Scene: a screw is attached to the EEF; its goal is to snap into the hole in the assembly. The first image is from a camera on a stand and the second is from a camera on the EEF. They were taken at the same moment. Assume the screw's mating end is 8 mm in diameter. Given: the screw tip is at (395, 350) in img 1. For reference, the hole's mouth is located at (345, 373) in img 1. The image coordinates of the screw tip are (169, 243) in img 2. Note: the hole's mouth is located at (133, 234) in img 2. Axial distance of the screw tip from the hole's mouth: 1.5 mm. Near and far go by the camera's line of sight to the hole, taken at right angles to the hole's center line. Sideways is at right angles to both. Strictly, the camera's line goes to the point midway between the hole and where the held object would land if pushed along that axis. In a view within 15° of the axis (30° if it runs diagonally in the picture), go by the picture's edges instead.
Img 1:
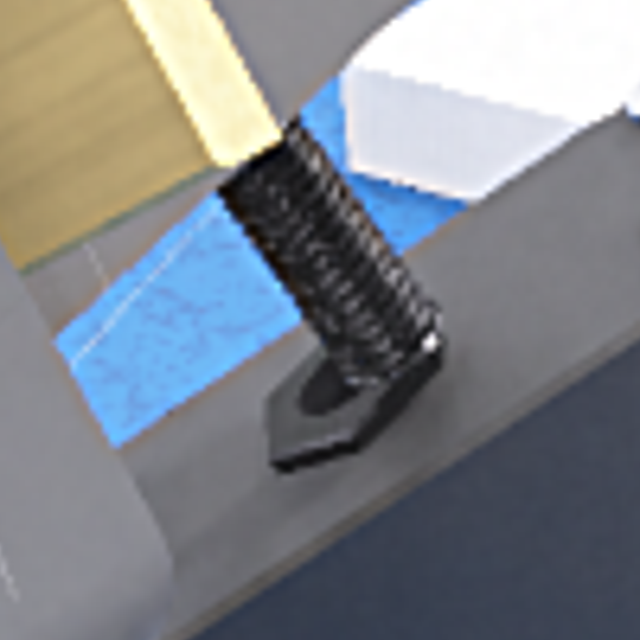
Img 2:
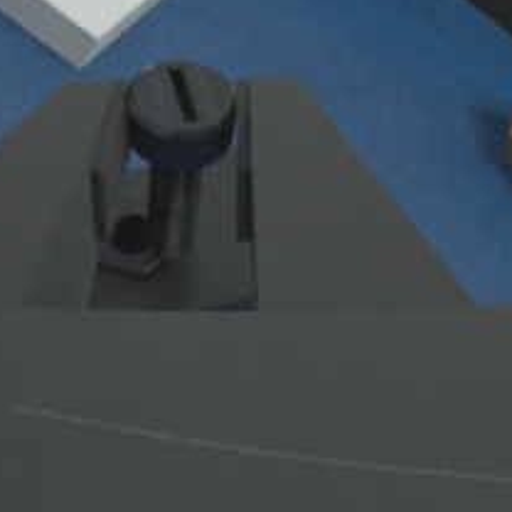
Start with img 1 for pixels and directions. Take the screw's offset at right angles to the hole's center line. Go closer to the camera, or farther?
Farther.

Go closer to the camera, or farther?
Farther.

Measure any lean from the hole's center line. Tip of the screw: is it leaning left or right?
Left.

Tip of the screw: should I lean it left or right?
Right.
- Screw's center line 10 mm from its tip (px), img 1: (319, 242)
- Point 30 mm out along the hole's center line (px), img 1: (75, 66)
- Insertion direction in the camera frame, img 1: [0.59, 0.68, 0.43]
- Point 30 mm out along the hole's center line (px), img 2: (116, 109)
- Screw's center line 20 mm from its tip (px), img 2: (176, 164)
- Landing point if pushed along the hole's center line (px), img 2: (170, 249)
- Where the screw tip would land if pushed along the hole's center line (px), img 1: (408, 365)
